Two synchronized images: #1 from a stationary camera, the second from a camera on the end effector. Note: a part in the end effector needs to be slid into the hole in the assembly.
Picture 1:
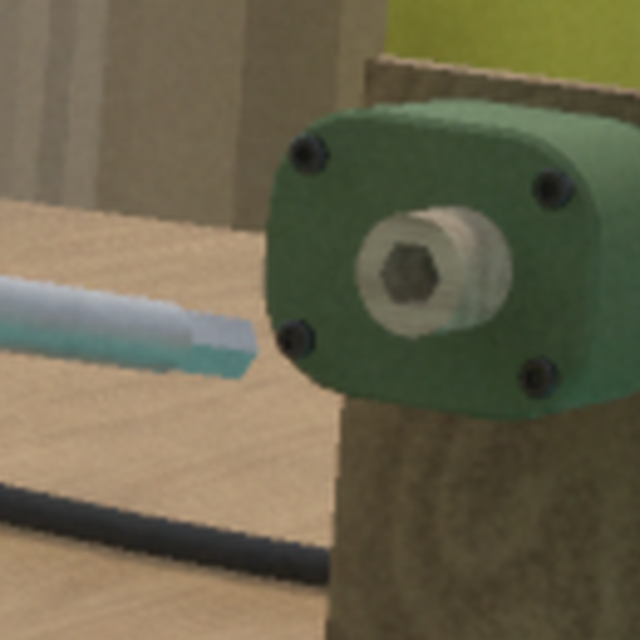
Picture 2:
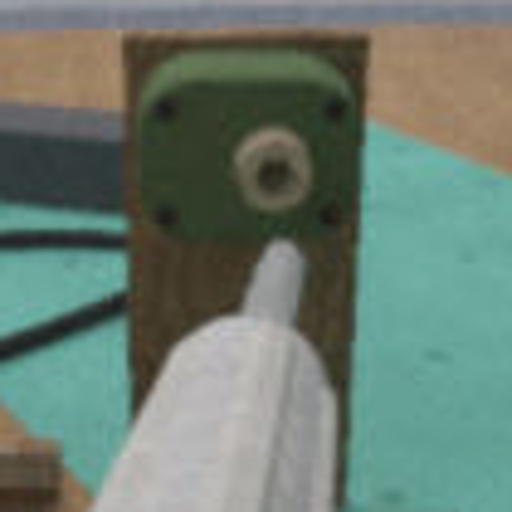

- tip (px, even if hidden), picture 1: [234, 348]
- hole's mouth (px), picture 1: [409, 275]
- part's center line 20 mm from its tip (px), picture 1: [90, 327]
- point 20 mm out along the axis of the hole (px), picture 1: [295, 292]
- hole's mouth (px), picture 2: [274, 176]
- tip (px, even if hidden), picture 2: [283, 260]
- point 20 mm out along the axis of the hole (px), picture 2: [282, 213]
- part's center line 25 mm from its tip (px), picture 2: [275, 290]
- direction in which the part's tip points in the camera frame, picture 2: [0.11, -0.21, 0.97]
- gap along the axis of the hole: 29 mm
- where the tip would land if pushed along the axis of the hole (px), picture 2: [272, 202]
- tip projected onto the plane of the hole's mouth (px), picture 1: [404, 319]

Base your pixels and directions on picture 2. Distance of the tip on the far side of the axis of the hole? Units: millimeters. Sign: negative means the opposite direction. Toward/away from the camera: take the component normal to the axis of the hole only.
5

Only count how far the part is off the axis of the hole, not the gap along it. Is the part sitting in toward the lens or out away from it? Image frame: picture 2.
out

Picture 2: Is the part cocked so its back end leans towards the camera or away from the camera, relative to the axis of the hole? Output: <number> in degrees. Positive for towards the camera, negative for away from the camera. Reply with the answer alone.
12

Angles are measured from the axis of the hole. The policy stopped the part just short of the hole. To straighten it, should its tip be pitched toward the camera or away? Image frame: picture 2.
Its tip should be pitched toward the camera.

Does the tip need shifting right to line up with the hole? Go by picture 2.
yes

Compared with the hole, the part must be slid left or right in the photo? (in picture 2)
Right

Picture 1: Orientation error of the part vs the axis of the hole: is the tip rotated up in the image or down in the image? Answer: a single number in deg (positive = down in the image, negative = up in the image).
12

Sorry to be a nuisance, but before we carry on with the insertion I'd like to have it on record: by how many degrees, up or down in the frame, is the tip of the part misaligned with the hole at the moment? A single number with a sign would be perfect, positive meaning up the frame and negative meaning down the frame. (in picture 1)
-12°
